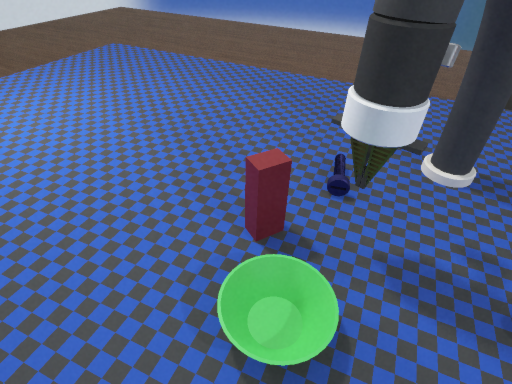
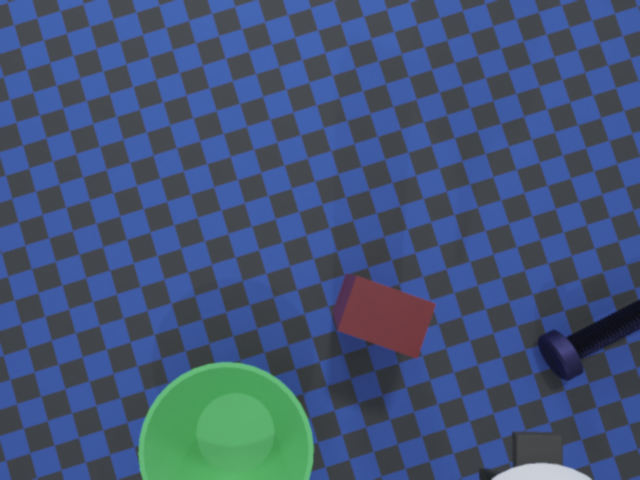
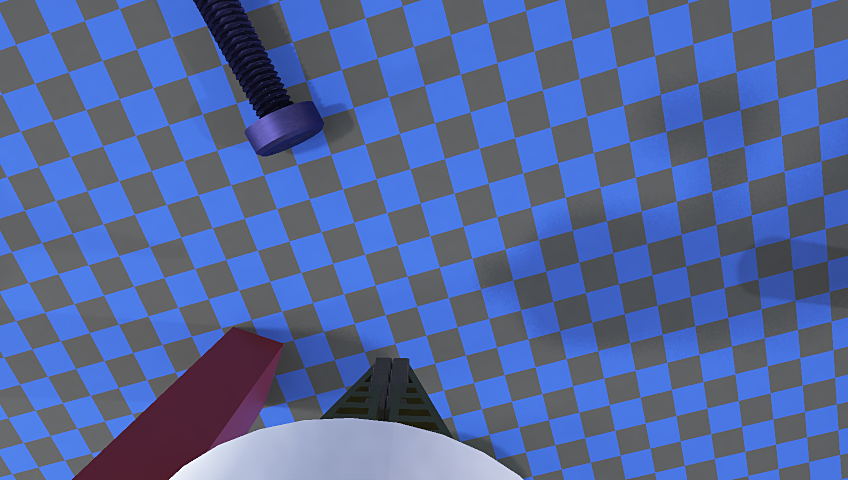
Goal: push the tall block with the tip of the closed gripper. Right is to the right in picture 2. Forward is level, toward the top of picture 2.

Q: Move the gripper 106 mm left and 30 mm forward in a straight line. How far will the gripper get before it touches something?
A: All the way
